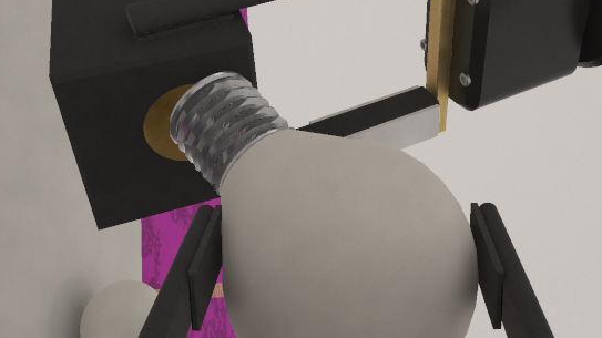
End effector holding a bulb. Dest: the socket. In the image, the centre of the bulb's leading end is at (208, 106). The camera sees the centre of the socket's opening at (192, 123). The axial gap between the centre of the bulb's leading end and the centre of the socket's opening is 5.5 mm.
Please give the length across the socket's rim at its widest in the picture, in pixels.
98
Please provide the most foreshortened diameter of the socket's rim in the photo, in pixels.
75
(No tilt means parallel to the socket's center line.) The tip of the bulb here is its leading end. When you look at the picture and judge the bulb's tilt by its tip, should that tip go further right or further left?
The tip should go further right.
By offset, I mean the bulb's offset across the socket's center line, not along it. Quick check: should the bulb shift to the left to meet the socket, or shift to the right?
It should shift to the left.
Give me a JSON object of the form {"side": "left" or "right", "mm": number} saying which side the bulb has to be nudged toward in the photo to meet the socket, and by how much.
{"side": "left", "mm": 5}
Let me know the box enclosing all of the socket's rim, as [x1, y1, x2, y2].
[143, 83, 239, 160]
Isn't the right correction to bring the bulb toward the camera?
No
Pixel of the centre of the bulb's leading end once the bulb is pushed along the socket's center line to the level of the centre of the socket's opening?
(204, 95)
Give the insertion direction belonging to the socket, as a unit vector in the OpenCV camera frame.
[-0.34, -0.49, 0.80]
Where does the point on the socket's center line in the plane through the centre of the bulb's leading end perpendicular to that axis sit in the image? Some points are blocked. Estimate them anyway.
(195, 134)
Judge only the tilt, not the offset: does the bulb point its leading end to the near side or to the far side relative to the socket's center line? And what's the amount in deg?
15.6 deg to the near side
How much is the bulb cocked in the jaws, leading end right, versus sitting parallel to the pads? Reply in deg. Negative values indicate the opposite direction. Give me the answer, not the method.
-40.8
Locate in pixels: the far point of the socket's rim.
(202, 157)
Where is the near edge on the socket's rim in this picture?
(181, 85)
